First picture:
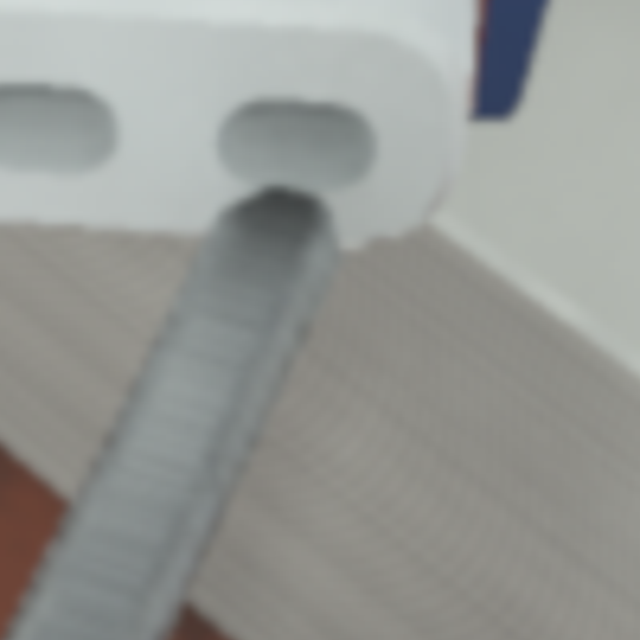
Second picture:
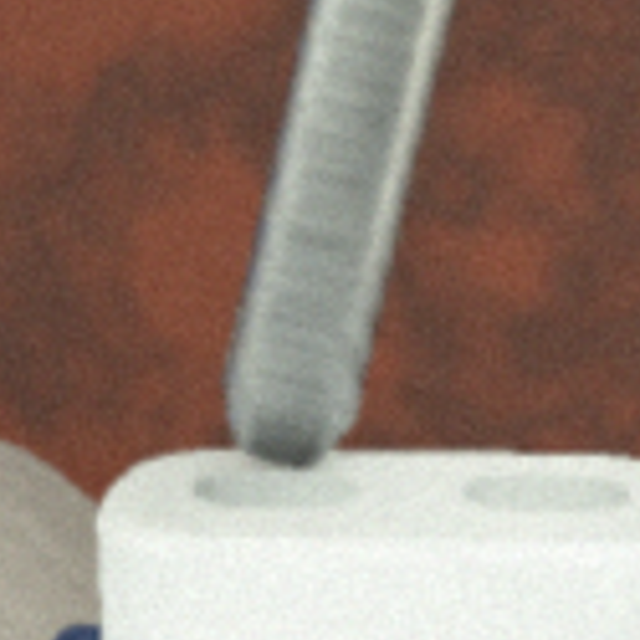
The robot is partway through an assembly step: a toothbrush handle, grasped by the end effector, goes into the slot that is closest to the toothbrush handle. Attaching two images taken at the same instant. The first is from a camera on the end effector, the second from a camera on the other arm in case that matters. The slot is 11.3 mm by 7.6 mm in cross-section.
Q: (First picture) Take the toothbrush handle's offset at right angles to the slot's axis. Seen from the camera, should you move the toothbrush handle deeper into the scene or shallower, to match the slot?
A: Shallower
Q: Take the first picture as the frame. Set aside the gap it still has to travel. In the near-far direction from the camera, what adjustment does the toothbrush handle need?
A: Move it nearer the camera.
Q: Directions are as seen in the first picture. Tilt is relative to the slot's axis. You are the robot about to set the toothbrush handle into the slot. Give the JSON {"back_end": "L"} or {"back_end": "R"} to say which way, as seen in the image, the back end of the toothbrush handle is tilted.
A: {"back_end": "L"}
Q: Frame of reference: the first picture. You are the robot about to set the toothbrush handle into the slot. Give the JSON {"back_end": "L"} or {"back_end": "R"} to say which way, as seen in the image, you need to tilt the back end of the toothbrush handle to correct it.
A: {"back_end": "R"}
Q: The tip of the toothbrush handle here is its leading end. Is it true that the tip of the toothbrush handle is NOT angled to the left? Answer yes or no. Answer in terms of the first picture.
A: yes
